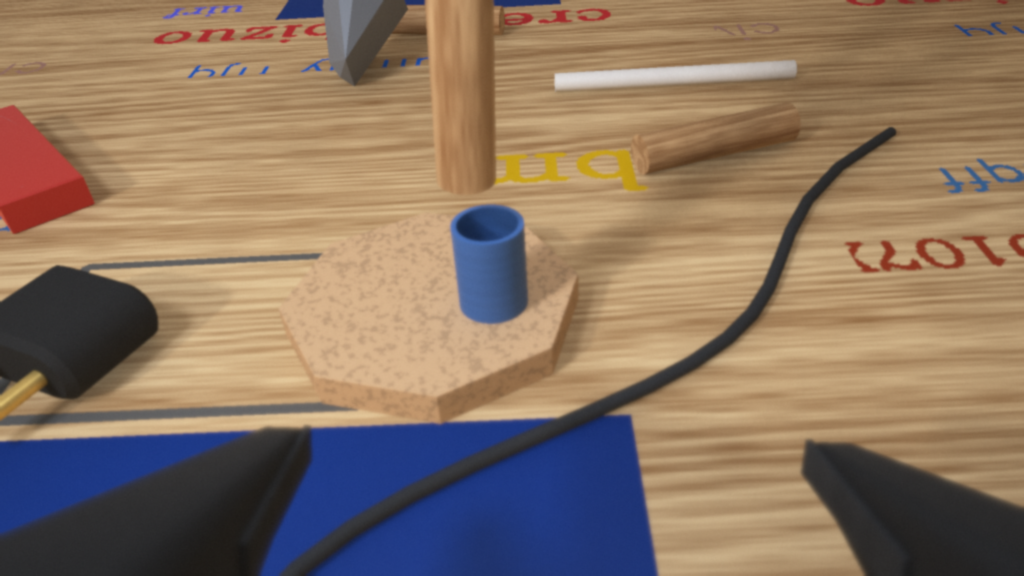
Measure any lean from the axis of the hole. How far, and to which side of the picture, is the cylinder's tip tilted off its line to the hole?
3° to the left
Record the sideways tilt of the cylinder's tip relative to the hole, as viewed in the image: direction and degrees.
Left, 3°
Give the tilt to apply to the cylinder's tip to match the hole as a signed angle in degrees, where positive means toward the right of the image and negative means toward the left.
+3°
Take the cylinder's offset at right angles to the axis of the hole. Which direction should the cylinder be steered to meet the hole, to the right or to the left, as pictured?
It should be steered to the right.
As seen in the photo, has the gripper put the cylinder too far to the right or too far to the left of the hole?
It has put it too far to the left.
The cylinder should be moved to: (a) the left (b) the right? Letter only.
b
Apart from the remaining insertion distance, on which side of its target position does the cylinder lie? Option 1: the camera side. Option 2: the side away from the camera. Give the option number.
1
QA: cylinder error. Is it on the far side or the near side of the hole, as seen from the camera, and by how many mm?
Near side, 0.7 mm
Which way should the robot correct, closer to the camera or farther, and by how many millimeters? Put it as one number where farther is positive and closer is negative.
+0.7 mm
